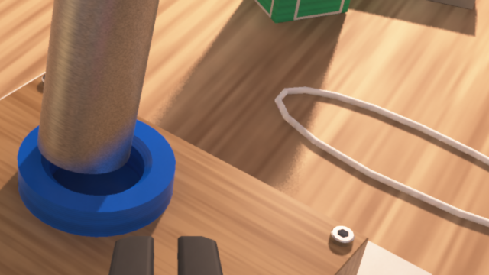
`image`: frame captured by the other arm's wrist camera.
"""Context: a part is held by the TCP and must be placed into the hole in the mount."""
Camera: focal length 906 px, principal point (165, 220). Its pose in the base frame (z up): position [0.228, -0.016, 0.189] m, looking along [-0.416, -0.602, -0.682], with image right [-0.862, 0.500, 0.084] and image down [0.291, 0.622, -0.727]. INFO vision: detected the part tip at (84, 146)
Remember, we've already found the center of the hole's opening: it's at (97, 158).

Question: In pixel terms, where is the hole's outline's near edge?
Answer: (96, 190)
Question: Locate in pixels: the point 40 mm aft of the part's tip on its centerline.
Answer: (105, 10)
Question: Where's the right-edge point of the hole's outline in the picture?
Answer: (145, 160)
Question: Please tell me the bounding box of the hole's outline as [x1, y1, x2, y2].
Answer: [48, 129, 145, 190]
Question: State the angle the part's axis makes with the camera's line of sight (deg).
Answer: 57 deg
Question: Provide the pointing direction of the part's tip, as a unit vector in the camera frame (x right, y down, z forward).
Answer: [-0.18, 0.78, 0.60]
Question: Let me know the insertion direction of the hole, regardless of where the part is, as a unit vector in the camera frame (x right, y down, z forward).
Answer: [-0.08, 0.73, 0.68]
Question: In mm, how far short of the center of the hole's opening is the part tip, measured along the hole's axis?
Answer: 1.9 mm
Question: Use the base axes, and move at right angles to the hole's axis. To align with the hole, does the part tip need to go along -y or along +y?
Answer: +y
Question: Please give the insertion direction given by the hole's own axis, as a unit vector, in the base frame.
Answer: [0.00, 0.00, -1.00]
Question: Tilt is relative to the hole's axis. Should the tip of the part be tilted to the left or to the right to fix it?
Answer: The tip should be tilted to the right.
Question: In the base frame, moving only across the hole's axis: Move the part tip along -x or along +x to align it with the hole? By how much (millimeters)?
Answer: -x, 2.1 mm
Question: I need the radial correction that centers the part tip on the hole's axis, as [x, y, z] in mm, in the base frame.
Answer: [-2.1, 3.8, 0.0]
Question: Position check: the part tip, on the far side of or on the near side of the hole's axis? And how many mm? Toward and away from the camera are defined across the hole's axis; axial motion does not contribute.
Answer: Far side, 2.3 mm
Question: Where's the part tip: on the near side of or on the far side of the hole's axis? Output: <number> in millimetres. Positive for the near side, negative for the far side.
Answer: -2.3
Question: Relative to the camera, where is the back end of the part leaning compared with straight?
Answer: Away from the camera
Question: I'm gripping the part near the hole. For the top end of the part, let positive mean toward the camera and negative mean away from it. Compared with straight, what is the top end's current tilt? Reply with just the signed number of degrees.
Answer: -6
